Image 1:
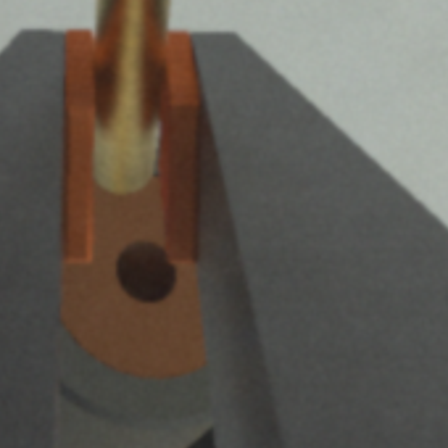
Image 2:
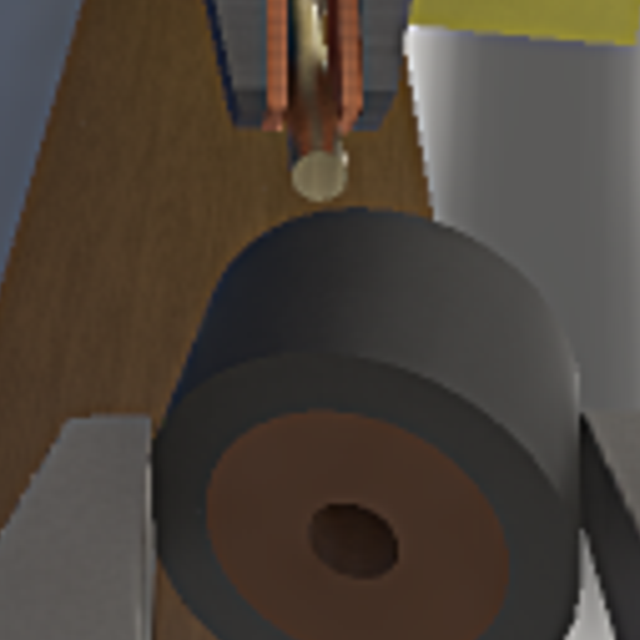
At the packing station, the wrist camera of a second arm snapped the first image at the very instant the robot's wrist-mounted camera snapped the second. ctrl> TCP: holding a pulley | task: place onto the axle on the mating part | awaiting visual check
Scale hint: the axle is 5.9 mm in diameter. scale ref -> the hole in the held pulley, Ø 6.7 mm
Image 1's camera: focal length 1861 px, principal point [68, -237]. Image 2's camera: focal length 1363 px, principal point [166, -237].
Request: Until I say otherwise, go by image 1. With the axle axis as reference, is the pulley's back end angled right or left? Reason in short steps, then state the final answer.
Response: Leading end at [146, 271]
10 mm back along its center line: [119, 302]
If it were straight, that would be at [142, 303]
The difference has a component of 23.4 px left
At about 9.17 px/mm, that's 23.4 / 9.17 = 2.6 mm
Its back end leans asin(2.6 / 10) = 15° that way, so its leading end points right
Answer: left
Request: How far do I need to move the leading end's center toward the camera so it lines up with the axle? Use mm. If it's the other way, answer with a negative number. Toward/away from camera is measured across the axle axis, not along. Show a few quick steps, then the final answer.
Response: Image 1: leading end at [146, 271], axle at [122, 163]
Image 2: leading end at [386, 367], axle at [319, 176]
Let g be the gap along the axis, d the offset away from image 1's camera, and s the offset to the right in image 1
s ≈ 3.3 mm
In image 1 it looks 10.9 mm out along the axis: 0.39 g - 0.92 d + 0.02 s = 10.9
In image 2 it looks 16.2 mm out along the axis: 0.55 g + 0.83 d + 0.07 s = 16.2
Solving: g = 28.5 mm, d = 0.3 mm
Answer: 0.3
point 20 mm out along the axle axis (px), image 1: [116, 242]
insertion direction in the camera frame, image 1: [0.00, -0.57, -0.82]
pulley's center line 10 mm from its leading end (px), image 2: [370, 451]
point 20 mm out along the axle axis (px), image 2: [338, 299]
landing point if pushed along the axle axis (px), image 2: [350, 177]
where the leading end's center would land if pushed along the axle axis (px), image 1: [157, 162]
